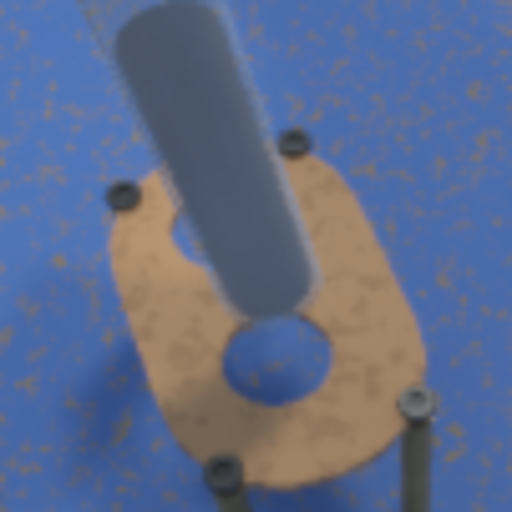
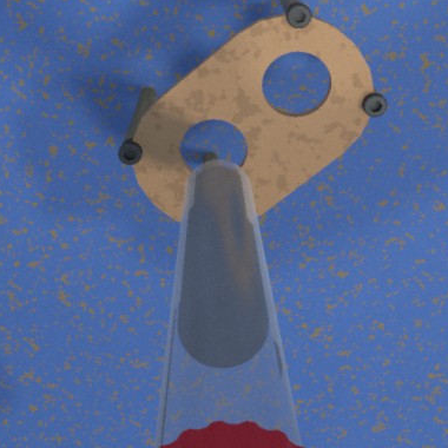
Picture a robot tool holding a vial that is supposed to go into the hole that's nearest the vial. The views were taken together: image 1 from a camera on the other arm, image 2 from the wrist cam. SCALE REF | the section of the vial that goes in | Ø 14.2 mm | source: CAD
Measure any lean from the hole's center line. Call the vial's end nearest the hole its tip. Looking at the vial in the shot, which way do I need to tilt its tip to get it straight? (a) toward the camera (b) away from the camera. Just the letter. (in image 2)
a

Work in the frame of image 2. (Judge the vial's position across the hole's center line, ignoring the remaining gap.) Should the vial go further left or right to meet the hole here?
left

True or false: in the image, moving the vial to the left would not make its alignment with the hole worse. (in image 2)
True

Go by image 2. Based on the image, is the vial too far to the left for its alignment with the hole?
No
